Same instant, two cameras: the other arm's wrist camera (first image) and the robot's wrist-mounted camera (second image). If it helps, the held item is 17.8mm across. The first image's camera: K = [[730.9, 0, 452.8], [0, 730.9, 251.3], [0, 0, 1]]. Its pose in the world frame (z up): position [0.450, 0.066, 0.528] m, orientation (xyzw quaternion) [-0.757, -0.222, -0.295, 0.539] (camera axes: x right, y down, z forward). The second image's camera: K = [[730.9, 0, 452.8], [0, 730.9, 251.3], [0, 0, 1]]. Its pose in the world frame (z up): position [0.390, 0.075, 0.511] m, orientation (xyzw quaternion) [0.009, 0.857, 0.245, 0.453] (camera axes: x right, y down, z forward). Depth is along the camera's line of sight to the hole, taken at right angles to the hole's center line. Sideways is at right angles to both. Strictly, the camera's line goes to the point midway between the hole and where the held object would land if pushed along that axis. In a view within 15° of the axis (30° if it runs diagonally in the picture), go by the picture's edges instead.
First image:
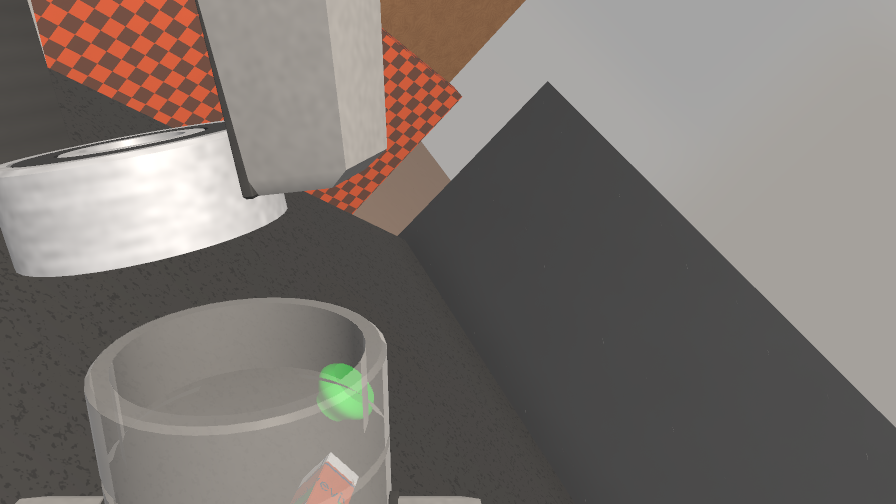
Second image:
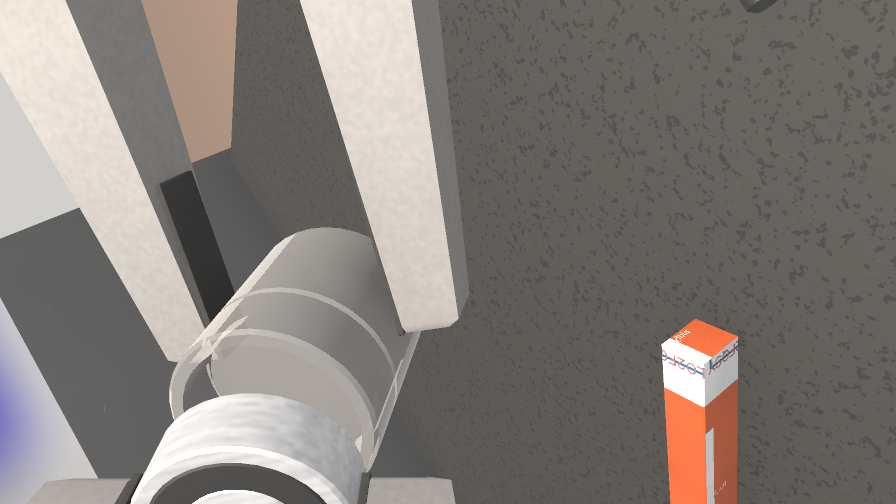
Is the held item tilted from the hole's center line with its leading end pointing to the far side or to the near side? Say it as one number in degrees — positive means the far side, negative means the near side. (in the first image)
-6
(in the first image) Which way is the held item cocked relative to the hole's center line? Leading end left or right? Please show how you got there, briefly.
Leading end at (158, 232)
10 mm back along its center line: (117, 86)
If it were straight, that would be at (138, 85)
The difference has a component of 21.8 px left
At about 16.68 px/mm, that's 21.8 / 16.68 = 1.3 mm
Its tail end leans asin(1.3 / 10) = 7° that way, so its leading end points right
Final answer: Right
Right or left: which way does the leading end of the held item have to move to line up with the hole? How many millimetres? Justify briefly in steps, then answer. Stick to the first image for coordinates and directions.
Leading end at (158, 232), hole at (242, 350)
Gap along the axis ≈ 10.1 mm
Pushed straight in, it lands at (176, 363)
Its miss has a component of 67.1 px left
Scale that way ≈ 14.13 px/mm
Offset = 67.1 / 14.13 = 4.7 mm
Final answer: Right, 4.7 mm
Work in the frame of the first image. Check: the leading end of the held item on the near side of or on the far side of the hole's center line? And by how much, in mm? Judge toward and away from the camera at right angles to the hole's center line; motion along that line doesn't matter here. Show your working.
The first image: leading end at (158, 232), hole at (242, 350)
The second image: leading end at (262, 476), hole at (271, 423)
Let g be the gap along the axis, d the offset away from the first image's camera, and s the offset to the right in the first image
s ≈ -4.7 mm
In the first image it looks 8.8 mm out along the axis: 0.9 g + 0.43 d + 0.02 s = 8.8
In the second image it looks 1.6 mm across the axis (right is positive): 0.9 d - 0.43 s = 1.6
Solving: g = 10.1 mm, d = -0.5 mm
Final answer: Near side, 0.5 mm
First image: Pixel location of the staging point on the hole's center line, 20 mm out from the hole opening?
(214, 83)
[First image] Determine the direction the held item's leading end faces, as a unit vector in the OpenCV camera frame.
[0.16, 0.95, 0.28]
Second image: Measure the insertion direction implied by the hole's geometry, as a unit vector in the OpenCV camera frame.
[0.16, -0.45, 0.88]
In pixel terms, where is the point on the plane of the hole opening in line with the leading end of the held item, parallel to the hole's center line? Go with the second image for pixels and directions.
(302, 402)
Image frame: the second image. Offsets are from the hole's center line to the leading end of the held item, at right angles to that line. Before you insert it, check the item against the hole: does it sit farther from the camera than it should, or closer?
Closer
